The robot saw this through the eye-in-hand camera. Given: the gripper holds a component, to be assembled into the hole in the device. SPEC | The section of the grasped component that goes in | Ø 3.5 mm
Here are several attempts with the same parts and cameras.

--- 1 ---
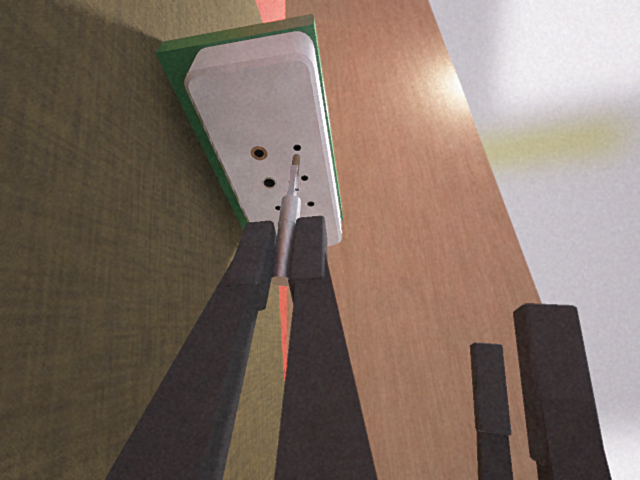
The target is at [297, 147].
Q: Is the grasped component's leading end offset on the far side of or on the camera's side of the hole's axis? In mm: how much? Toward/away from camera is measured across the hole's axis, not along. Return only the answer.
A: camera's side, 1 mm
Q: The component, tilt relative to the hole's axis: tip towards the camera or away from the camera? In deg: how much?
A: towards, 6°
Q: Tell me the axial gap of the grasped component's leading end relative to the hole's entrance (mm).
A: 9 mm

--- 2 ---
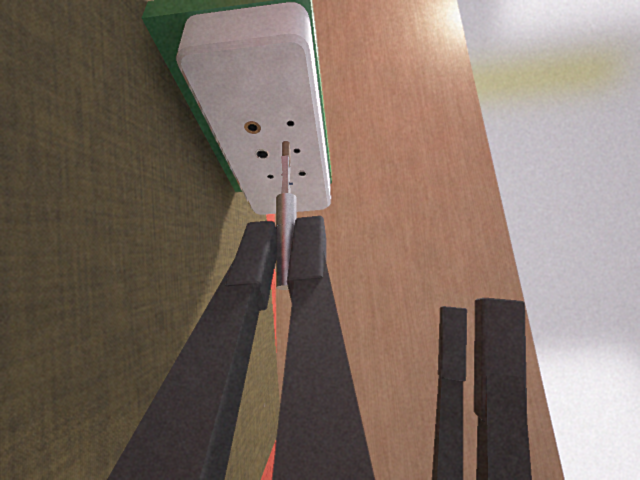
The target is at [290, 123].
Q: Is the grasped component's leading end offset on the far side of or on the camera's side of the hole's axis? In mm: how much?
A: camera's side, 8 mm
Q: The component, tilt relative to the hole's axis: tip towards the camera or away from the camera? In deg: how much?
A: towards, 7°
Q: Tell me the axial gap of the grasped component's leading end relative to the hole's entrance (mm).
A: 21 mm

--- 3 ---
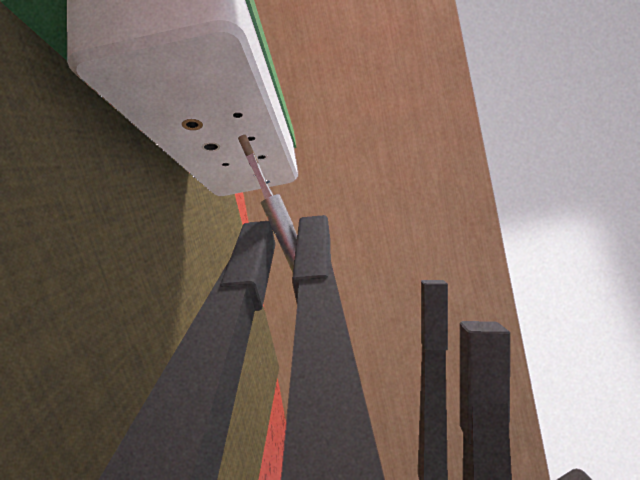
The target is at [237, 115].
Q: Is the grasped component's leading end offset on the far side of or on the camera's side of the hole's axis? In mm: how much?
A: camera's side, 1 mm
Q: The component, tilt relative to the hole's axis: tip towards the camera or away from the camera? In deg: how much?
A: towards, 9°
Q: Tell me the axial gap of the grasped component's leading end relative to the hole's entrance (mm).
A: 10 mm

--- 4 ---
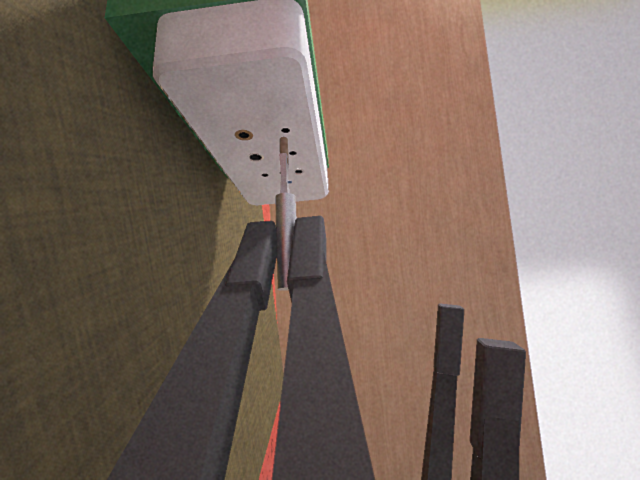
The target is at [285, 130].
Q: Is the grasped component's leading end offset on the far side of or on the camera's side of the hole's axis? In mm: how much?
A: camera's side, 4 mm
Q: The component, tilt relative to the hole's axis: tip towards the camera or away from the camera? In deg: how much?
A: towards, 1°
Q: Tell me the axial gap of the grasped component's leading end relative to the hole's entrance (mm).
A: 7 mm

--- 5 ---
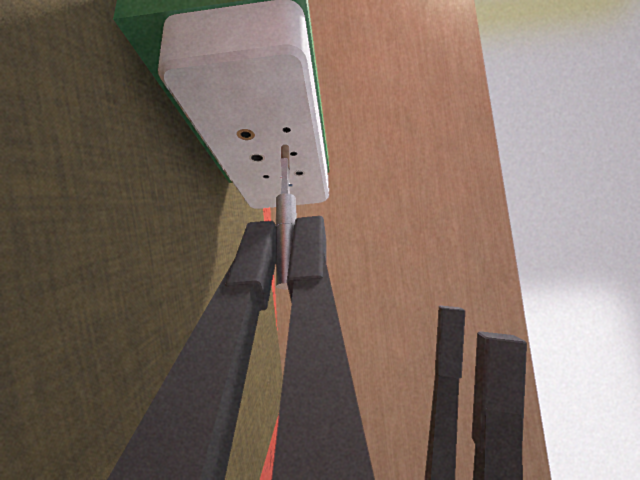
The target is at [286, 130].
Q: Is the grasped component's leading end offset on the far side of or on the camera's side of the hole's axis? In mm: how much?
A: camera's side, 1 mm
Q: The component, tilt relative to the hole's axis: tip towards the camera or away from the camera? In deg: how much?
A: away, 5°
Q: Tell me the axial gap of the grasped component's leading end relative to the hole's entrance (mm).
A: 9 mm

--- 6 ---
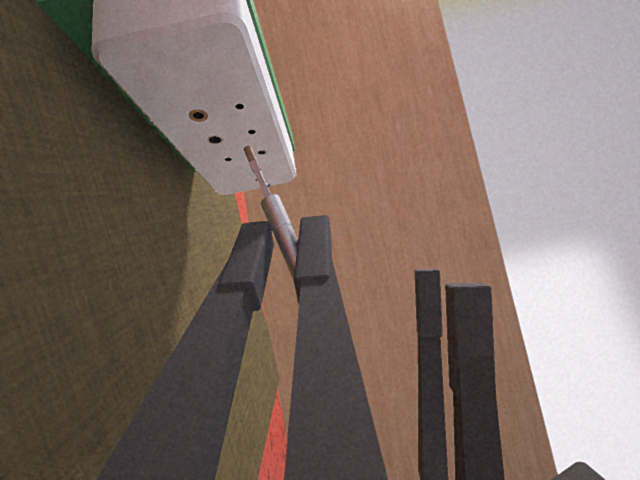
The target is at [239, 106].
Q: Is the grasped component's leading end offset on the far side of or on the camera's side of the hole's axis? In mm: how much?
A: far side, 1 mm
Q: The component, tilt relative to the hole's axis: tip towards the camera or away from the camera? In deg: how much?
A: away, 2°
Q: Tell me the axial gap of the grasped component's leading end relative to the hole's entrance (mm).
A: 21 mm

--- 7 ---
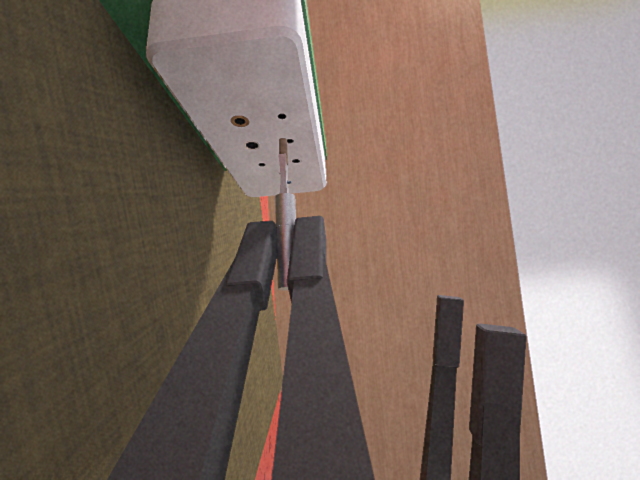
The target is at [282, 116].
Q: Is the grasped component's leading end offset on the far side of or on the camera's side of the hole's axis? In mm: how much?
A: 0 mm
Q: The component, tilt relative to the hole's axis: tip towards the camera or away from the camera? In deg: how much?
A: 0°
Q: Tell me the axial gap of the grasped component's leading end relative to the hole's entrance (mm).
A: 12 mm
